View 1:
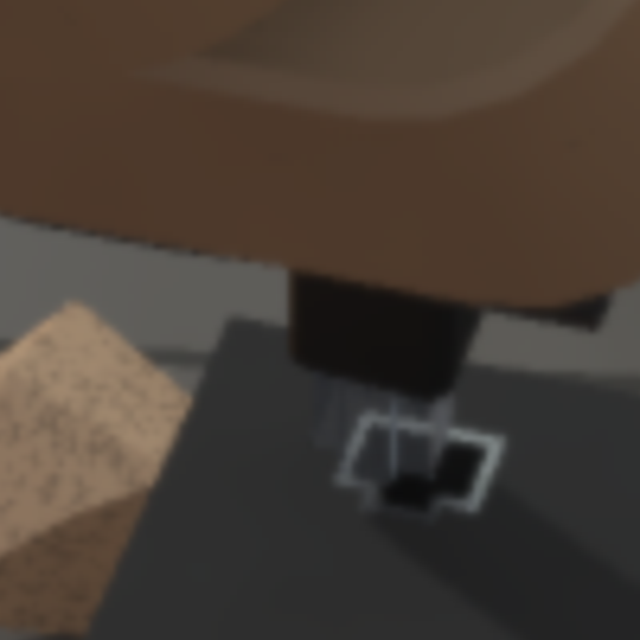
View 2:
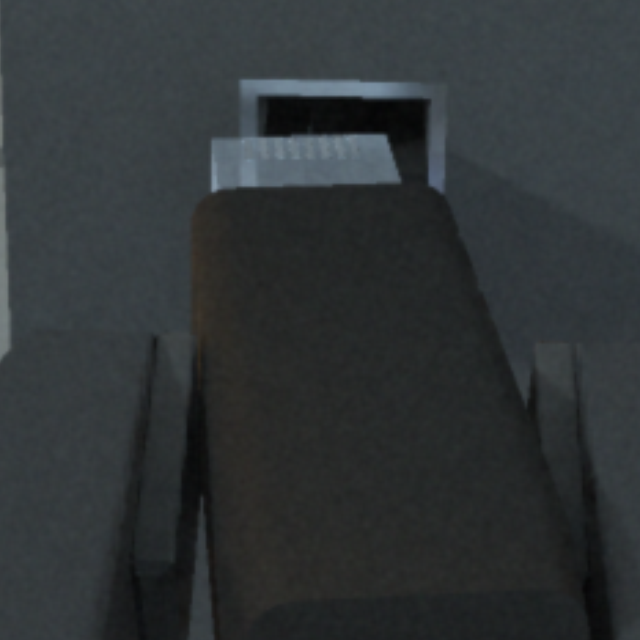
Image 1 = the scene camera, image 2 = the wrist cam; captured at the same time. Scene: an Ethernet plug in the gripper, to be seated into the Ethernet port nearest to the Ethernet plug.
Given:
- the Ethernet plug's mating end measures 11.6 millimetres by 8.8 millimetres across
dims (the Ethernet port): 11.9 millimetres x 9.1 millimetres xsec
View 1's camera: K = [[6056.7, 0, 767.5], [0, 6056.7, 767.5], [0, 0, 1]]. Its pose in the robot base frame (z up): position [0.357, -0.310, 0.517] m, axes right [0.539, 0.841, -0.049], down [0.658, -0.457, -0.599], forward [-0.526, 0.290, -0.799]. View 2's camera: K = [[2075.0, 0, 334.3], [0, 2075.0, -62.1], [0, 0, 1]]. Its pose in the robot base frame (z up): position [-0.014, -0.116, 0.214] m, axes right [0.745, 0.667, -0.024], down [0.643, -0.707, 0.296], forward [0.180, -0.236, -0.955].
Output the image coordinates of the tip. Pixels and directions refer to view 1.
(382, 436)
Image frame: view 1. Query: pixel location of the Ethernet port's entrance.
(419, 461)
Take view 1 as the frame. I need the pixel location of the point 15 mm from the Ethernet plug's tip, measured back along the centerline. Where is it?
(385, 335)
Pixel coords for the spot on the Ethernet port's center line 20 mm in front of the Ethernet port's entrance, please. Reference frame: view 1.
(398, 321)
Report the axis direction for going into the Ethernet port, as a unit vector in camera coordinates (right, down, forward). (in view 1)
[0.05, 0.60, 0.80]
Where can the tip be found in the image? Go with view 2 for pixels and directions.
(298, 180)
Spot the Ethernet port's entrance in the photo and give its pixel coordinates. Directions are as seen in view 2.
(342, 142)
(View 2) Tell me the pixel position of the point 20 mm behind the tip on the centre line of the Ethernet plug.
(328, 320)
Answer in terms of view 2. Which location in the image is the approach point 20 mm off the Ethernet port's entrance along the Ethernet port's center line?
(336, 273)
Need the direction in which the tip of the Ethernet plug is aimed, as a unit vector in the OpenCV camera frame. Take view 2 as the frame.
[-0.10, -0.29, 0.95]
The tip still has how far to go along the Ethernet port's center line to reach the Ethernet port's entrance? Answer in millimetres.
4.1 mm
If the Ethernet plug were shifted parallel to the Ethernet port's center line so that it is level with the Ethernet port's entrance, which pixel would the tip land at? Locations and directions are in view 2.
(300, 156)
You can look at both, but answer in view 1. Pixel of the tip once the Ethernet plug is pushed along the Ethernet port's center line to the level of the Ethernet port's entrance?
(386, 464)
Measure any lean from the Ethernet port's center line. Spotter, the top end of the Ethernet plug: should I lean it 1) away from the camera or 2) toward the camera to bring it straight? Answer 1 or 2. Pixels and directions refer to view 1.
1
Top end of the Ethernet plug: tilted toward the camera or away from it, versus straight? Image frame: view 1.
Toward
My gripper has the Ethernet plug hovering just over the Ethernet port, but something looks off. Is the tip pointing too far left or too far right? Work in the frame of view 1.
Too far left.
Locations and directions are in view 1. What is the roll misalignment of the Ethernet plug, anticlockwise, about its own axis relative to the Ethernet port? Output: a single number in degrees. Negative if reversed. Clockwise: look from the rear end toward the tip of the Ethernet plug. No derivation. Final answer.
0.0
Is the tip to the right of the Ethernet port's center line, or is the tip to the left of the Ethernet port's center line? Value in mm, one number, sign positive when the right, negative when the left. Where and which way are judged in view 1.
-3.1
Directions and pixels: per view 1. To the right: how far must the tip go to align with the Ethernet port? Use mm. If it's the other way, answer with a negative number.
3.1
